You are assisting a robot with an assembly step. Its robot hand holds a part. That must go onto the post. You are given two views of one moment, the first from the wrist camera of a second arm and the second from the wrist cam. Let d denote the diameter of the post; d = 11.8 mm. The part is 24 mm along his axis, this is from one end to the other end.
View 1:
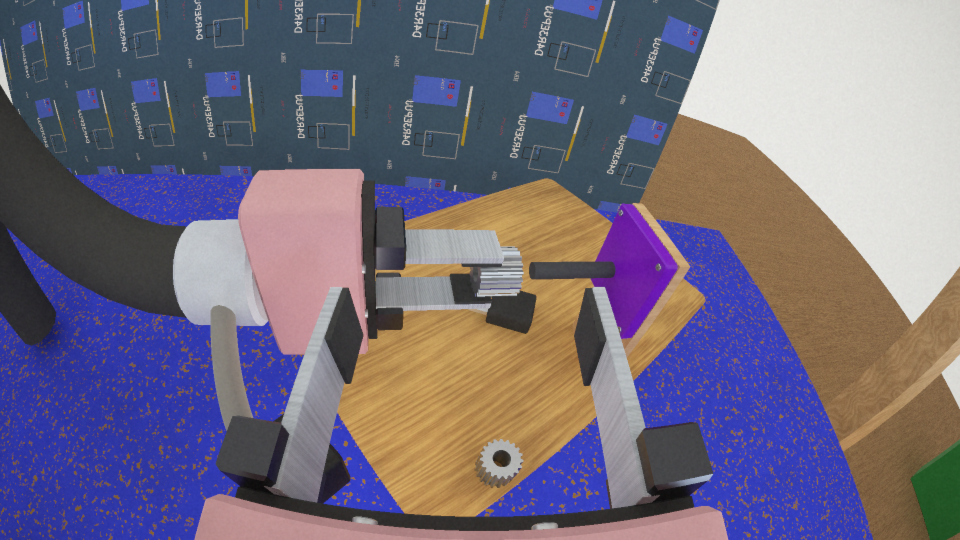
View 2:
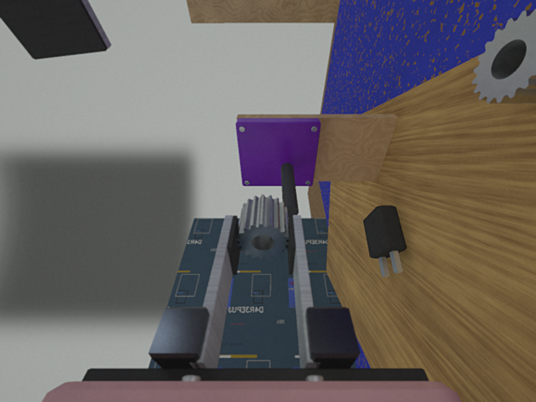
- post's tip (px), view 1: [532, 270]
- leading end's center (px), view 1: [514, 271]
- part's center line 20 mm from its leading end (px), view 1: [481, 271]
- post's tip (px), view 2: [290, 212]
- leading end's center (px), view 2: [264, 212]
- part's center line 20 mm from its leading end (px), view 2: [263, 237]
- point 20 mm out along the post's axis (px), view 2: [292, 232]
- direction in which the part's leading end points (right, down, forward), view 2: [0.00, -0.64, 0.77]
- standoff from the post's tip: 21 mm
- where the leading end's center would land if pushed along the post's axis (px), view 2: [265, 191]
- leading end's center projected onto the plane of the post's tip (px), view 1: [548, 270]

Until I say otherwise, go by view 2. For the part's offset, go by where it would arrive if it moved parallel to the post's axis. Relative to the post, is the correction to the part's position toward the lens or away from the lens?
Away from the lens

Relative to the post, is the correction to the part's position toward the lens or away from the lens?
Away from the lens
